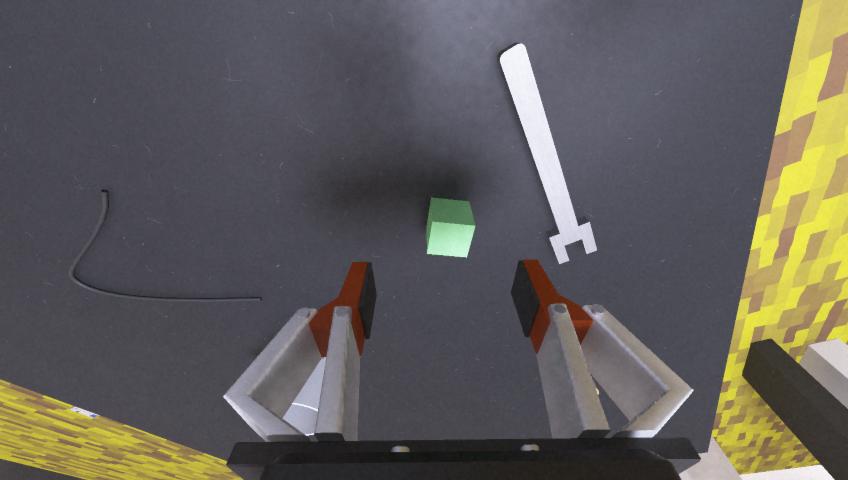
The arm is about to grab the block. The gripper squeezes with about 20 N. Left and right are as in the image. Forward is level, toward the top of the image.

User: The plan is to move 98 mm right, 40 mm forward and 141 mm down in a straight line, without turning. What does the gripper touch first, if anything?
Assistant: The table
